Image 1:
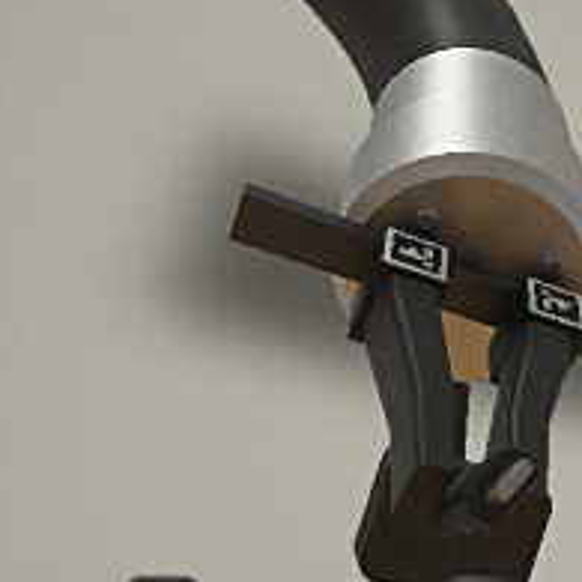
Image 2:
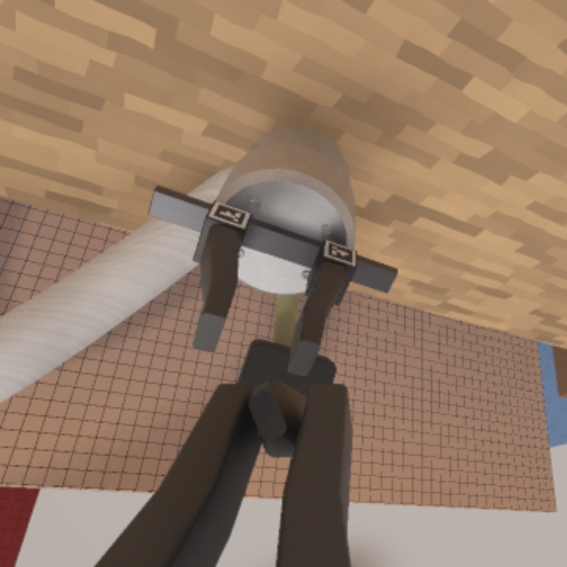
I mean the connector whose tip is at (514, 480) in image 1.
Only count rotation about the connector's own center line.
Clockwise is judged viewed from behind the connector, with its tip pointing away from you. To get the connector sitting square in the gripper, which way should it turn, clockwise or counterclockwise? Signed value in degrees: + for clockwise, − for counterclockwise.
26.9

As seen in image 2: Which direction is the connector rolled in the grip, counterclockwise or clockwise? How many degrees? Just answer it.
26.9° counterclockwise

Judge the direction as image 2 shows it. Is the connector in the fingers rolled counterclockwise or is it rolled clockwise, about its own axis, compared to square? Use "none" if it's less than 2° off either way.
Counterclockwise
